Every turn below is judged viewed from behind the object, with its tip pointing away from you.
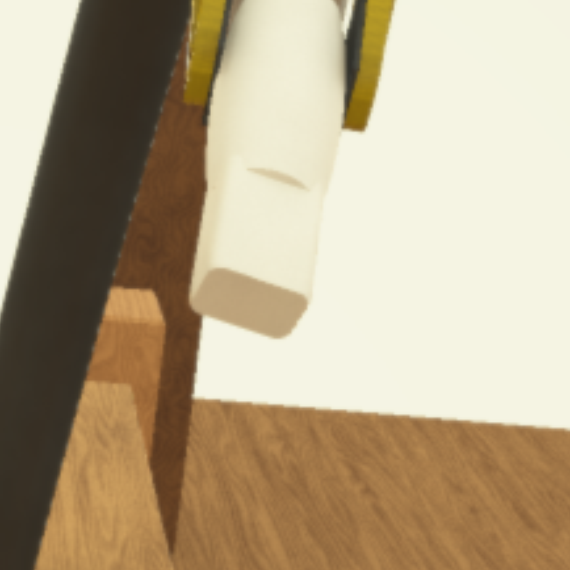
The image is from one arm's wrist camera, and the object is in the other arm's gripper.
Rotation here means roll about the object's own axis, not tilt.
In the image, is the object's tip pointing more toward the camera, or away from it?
Toward
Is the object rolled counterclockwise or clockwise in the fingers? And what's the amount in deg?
12° counterclockwise
